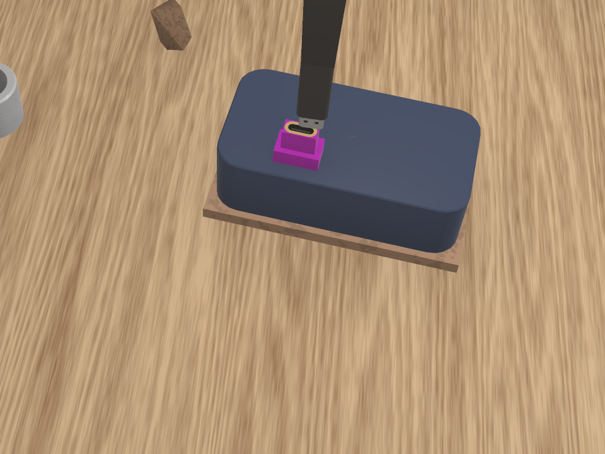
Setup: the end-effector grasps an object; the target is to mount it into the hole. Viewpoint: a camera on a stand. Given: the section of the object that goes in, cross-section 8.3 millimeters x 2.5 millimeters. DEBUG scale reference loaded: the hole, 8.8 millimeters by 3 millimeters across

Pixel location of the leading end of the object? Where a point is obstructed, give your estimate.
(310, 125)

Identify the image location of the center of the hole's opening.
(300, 129)

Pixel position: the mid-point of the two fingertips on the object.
(320, 49)

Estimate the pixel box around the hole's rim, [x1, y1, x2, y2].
[288, 124, 313, 134]

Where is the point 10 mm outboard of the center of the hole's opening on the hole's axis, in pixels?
(303, 108)

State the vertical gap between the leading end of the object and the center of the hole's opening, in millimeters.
2.1

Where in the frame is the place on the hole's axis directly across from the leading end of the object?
(301, 124)

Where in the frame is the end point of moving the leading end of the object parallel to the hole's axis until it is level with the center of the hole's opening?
(310, 129)

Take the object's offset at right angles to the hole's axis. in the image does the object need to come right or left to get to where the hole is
left

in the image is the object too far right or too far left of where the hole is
too far right

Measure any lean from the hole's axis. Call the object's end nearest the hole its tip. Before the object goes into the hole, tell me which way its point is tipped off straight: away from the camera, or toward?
Away

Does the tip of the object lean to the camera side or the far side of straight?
It leans to the far side, by 2°.

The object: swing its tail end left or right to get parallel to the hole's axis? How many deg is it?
0°

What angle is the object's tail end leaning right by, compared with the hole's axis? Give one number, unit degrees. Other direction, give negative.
0

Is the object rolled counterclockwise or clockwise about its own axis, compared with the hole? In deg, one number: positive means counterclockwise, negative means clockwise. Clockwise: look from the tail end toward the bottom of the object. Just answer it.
+6

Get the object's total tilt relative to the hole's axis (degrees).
2
